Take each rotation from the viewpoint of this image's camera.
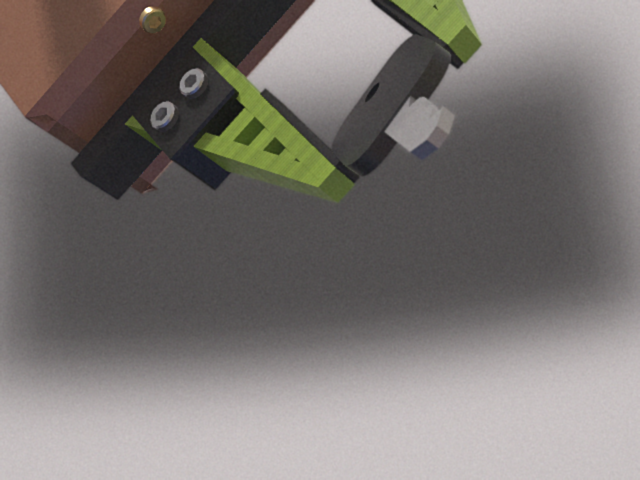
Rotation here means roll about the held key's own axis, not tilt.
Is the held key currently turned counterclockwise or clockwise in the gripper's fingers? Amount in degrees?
counterclockwise, 7°
